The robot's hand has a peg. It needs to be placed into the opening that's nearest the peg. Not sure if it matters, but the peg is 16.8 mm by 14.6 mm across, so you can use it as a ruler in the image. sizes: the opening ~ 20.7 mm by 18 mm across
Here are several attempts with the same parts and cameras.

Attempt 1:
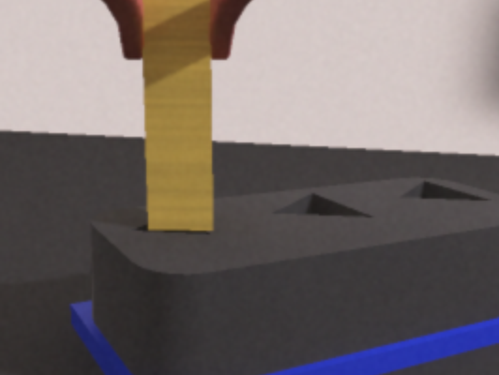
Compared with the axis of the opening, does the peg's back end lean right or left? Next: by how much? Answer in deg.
Left, 2 deg

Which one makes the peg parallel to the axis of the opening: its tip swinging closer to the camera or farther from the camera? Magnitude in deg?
Farther, 1 deg

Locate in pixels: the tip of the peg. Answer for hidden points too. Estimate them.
[182, 224]

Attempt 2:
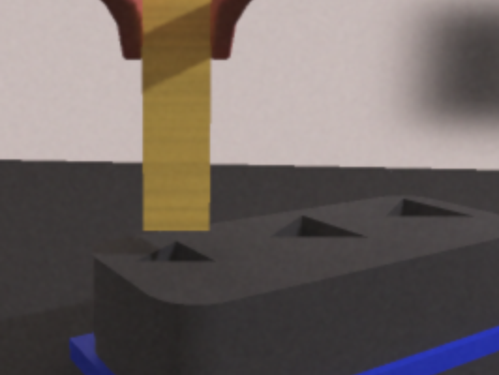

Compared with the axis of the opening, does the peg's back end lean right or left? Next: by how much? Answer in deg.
0 deg

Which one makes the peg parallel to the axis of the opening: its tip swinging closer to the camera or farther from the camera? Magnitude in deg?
0 deg

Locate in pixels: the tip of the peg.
[176, 225]

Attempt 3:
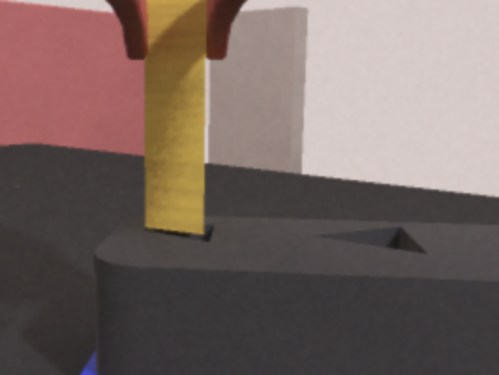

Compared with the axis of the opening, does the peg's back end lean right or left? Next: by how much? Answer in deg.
0 deg

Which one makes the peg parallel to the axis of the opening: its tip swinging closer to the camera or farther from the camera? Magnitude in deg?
0 deg

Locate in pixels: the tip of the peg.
[182, 226]

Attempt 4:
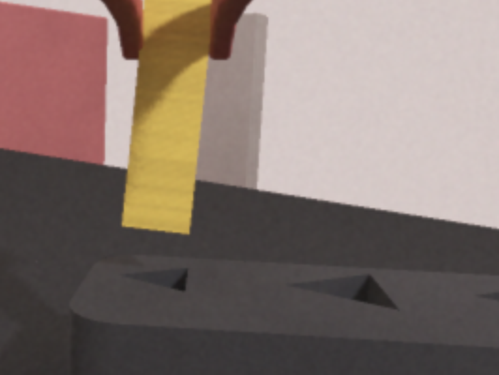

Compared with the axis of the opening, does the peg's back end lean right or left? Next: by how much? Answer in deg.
Right, 4 deg

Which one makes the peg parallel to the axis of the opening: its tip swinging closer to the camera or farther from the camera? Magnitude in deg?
Farther, 4 deg

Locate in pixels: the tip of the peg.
[157, 227]

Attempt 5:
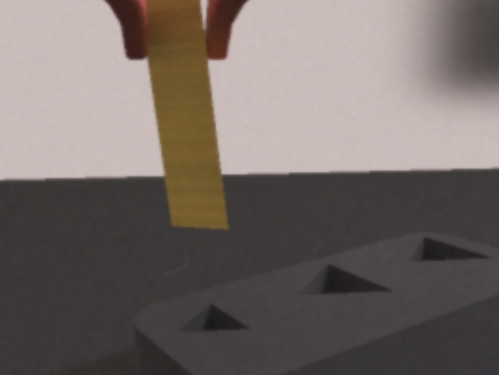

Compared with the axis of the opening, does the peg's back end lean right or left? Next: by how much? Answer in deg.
Left, 5 deg

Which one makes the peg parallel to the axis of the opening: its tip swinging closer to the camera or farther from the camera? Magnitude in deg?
Closer, 3 deg

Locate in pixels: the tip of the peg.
[207, 221]

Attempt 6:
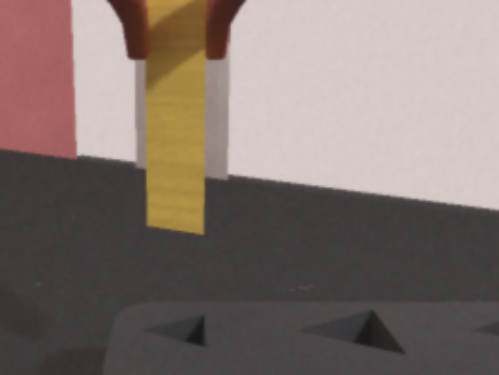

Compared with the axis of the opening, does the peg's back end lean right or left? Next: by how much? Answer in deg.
0 deg

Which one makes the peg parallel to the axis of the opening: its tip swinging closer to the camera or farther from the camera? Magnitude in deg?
0 deg

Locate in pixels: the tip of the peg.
[183, 225]
